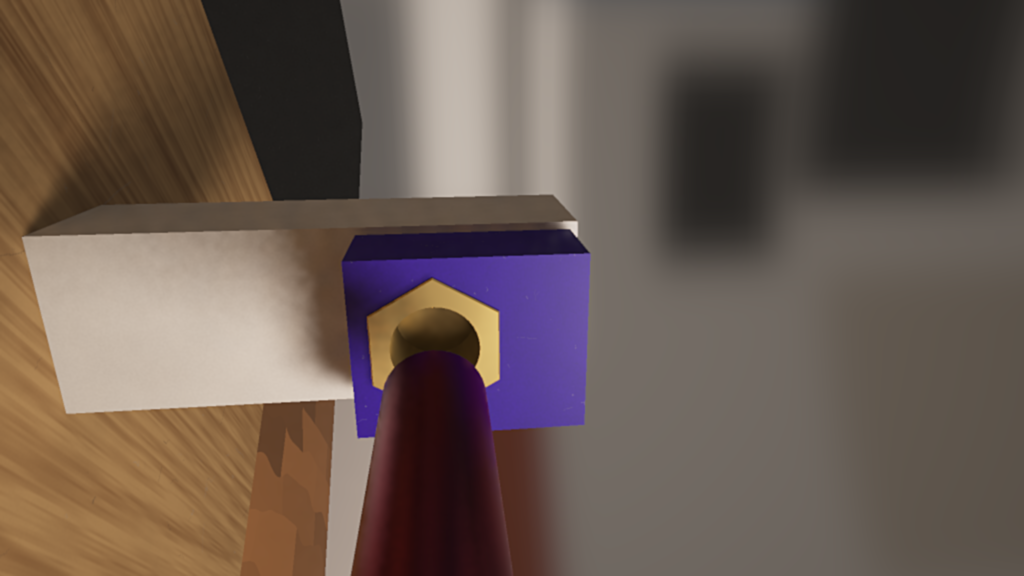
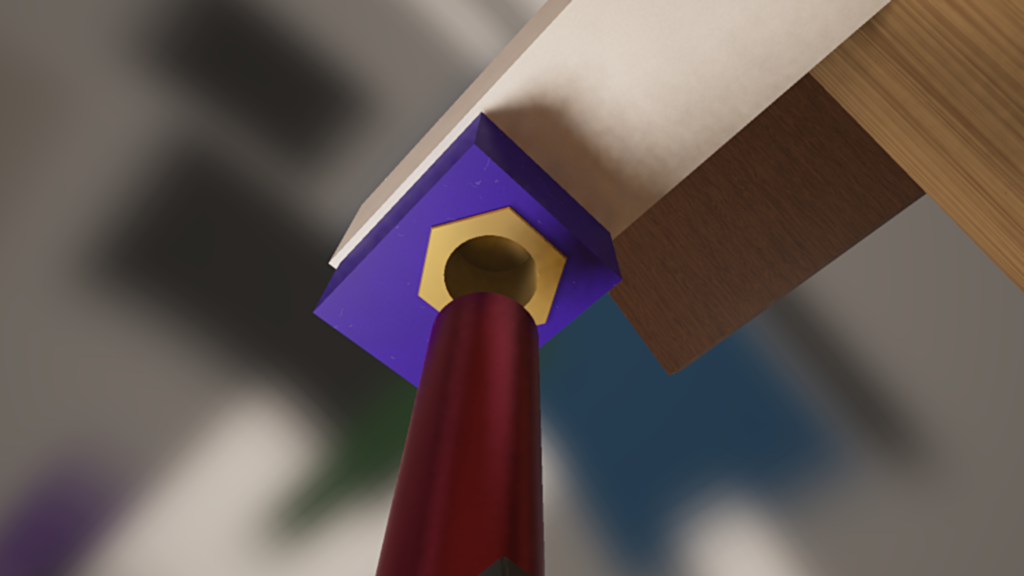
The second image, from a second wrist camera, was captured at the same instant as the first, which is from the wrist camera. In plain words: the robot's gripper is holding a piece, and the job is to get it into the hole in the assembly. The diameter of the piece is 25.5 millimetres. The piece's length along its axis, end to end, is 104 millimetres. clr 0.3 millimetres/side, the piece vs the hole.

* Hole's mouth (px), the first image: x=435, y=349
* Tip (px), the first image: x=434, y=397
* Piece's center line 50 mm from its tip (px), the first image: x=433, y=534
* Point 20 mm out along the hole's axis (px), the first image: x=434, y=380
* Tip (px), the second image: x=485, y=338
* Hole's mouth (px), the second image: x=491, y=277
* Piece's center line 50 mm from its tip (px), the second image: x=468, y=506
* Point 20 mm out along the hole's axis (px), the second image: x=487, y=317
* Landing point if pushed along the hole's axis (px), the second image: x=491, y=278
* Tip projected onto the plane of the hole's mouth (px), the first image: x=435, y=349
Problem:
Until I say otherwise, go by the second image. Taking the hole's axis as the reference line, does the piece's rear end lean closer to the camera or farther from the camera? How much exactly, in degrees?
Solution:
0°
